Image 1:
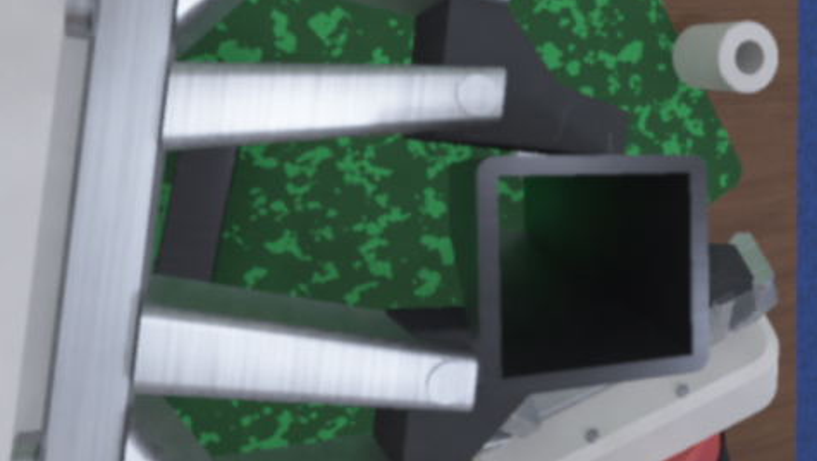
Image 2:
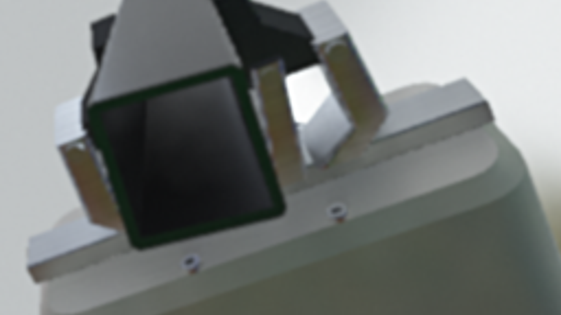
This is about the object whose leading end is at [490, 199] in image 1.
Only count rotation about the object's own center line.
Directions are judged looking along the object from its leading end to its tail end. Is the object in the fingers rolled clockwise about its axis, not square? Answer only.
Yes
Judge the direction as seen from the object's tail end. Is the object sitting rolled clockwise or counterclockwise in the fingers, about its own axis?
Counterclockwise
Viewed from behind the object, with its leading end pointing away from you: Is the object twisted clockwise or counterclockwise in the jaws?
Counterclockwise
